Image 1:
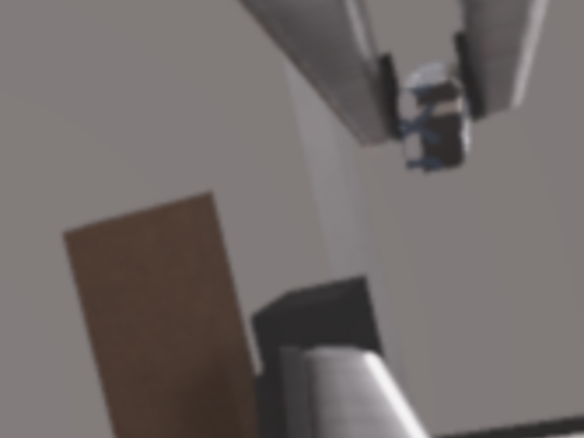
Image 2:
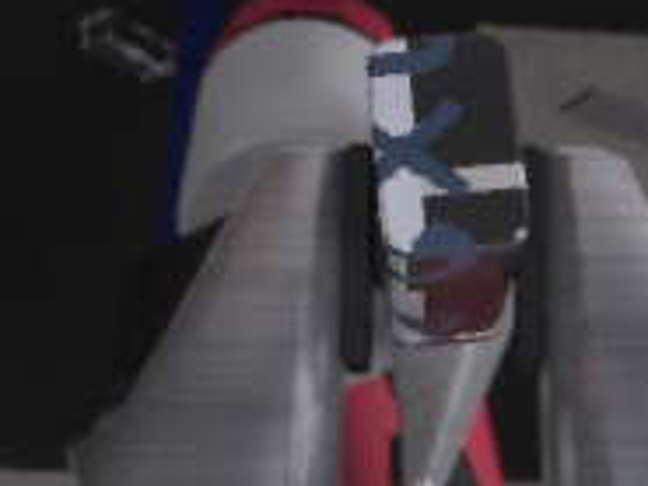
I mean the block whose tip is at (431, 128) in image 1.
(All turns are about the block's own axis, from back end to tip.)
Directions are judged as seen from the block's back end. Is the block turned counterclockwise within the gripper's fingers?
Yes

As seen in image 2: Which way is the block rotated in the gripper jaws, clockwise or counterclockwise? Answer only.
Counterclockwise

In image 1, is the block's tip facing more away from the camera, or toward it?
Toward

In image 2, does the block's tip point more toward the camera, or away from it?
Away
